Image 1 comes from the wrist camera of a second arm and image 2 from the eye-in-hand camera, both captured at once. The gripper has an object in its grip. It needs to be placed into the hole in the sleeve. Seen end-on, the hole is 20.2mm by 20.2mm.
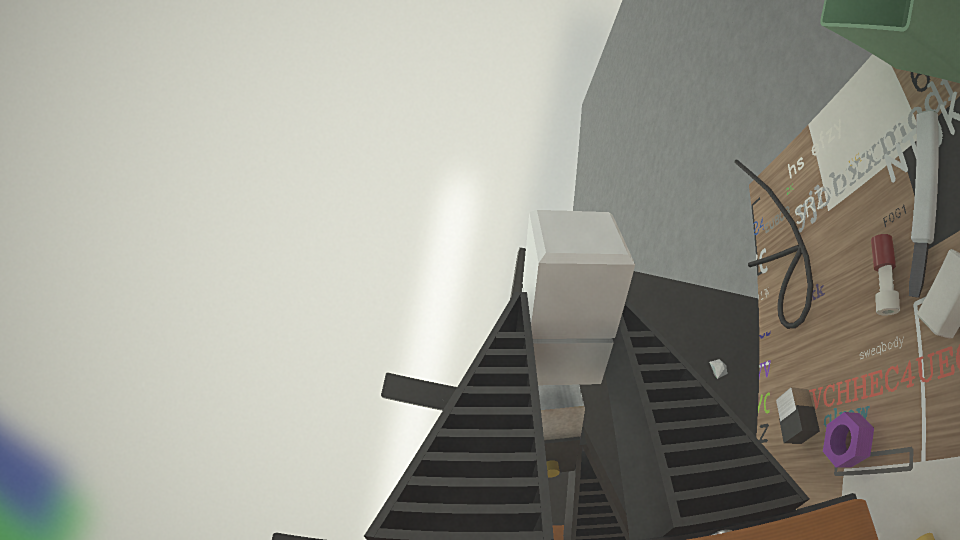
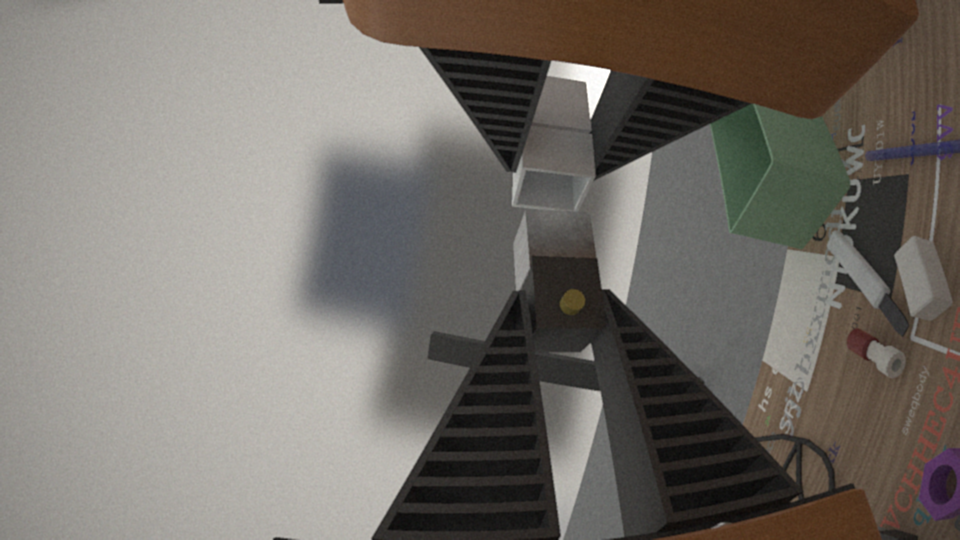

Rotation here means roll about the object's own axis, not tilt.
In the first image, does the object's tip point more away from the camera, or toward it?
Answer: toward

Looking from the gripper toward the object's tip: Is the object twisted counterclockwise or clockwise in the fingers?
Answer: clockwise
